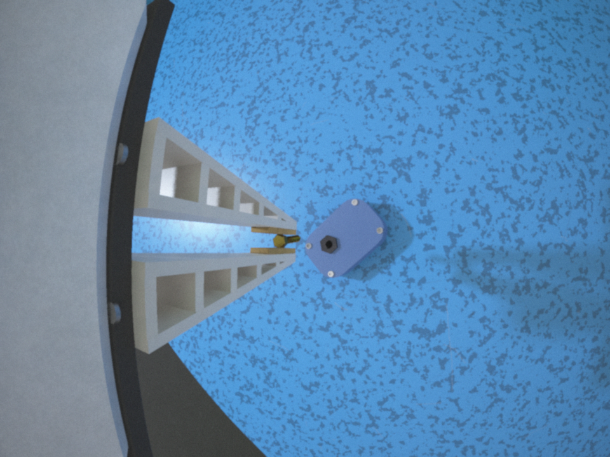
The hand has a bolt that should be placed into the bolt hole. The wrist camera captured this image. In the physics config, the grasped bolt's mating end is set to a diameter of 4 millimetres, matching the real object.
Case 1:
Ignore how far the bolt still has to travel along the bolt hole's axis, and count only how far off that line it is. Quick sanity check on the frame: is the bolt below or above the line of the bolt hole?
Above

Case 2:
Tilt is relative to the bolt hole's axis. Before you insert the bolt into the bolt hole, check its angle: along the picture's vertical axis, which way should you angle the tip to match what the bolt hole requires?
Down

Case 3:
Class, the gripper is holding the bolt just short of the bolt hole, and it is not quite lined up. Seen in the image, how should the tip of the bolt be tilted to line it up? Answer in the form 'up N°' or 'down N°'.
down 5°

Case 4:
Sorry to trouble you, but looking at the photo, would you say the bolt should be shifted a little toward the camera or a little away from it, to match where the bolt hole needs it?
toward

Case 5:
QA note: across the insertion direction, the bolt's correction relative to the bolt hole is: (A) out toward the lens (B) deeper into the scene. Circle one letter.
A
